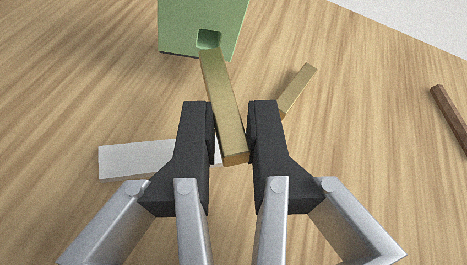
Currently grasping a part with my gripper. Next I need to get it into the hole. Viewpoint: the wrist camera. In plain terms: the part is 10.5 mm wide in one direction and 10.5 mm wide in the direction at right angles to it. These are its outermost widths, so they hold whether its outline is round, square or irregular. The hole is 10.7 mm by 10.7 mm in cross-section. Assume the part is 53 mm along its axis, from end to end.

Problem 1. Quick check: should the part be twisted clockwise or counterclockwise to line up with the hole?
clockwise

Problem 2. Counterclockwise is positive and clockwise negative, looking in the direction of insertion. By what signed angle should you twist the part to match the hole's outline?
-14°

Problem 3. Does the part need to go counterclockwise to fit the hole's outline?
No

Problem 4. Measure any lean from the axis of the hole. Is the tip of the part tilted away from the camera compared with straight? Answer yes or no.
no

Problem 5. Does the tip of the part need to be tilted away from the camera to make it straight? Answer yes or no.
yes

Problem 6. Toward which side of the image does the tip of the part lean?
Left

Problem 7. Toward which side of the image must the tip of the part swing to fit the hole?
Right

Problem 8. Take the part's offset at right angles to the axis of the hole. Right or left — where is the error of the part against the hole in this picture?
Right
